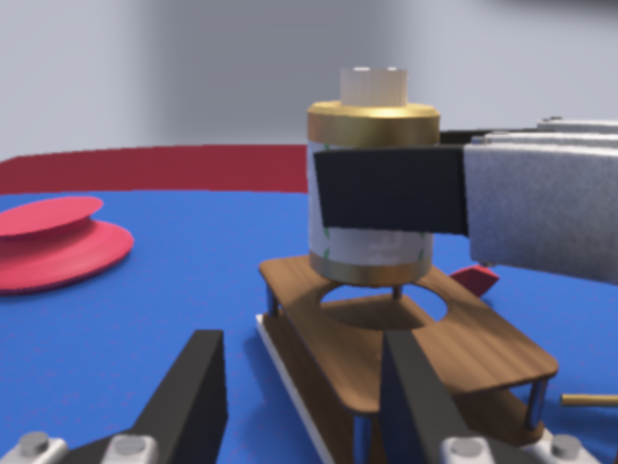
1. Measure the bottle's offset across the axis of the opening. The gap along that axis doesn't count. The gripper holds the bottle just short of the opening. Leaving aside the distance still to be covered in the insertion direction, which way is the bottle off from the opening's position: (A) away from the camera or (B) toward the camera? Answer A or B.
A

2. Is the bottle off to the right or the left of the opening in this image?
The left

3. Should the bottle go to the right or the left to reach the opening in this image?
The right
